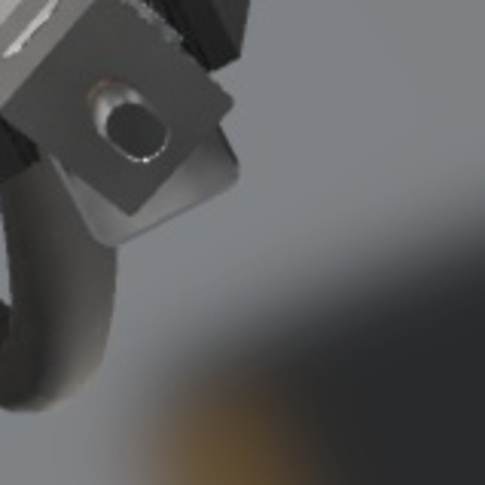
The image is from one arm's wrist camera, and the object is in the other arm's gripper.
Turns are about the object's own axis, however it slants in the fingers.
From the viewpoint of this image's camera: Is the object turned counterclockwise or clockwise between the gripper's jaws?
counterclockwise

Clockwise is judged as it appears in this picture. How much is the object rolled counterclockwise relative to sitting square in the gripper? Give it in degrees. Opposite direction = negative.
21
